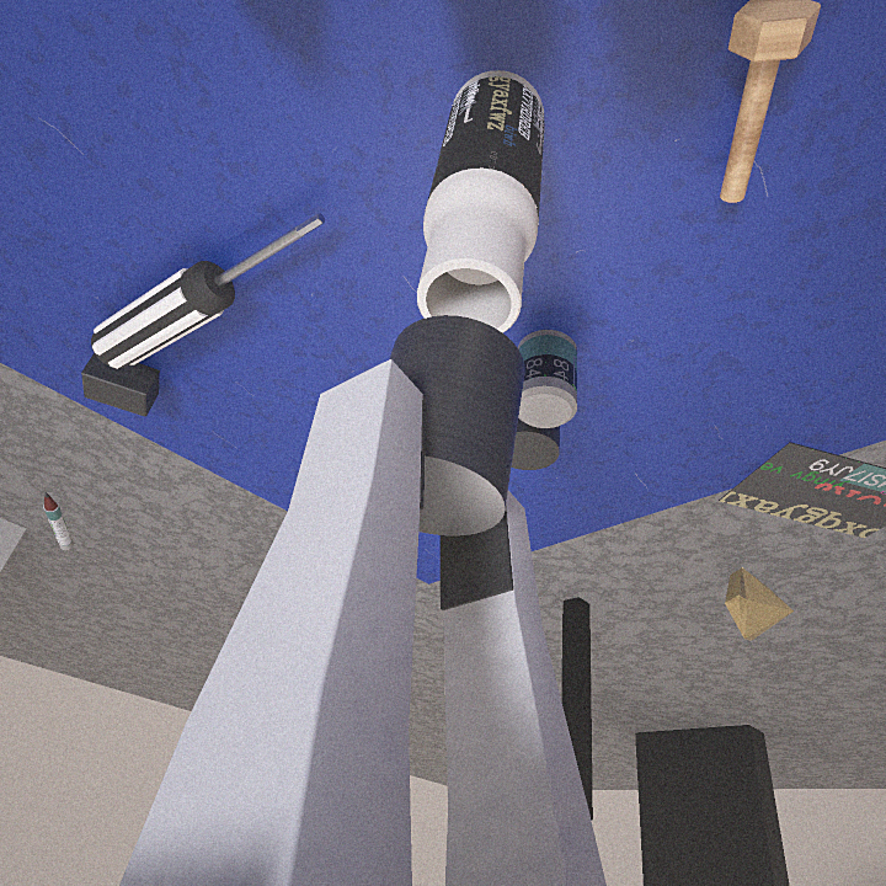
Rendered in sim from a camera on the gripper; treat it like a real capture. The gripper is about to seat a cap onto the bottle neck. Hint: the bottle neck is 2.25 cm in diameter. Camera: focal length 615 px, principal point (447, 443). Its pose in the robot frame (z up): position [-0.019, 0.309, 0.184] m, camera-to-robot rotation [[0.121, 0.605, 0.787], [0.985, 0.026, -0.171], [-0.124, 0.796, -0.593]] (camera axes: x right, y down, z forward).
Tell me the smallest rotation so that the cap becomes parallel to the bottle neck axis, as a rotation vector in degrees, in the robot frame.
[-3, -2, 0]
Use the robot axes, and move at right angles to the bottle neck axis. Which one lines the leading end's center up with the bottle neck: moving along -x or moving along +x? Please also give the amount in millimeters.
-x, 2 mm
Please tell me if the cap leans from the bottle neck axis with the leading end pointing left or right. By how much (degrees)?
right, 3°
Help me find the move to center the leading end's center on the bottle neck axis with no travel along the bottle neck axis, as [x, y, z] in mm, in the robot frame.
[-1.7, 0.5, 0.0]
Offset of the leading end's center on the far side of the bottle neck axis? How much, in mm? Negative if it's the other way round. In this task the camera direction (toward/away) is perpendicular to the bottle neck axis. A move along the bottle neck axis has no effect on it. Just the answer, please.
2
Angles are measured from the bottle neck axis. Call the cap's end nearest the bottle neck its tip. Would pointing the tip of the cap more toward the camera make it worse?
Yes
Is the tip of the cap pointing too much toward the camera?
Yes
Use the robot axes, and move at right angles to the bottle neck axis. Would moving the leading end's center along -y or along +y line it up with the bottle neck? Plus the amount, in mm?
0 mm
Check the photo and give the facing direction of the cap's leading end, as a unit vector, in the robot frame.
[-0.03, 0.06, -1.00]
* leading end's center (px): (458, 364)
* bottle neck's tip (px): (468, 303)
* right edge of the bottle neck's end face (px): (517, 311)
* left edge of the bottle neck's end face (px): (418, 296)
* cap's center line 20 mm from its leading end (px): (439, 444)
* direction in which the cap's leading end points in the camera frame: [0.18, -0.81, 0.56]
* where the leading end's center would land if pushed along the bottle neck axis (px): (466, 310)
